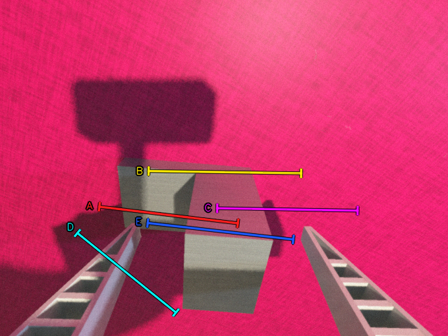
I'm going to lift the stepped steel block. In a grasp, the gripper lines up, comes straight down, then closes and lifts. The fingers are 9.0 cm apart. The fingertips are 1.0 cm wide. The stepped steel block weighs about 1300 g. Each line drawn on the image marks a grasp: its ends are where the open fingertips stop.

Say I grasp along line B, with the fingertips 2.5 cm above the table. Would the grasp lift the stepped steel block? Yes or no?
No
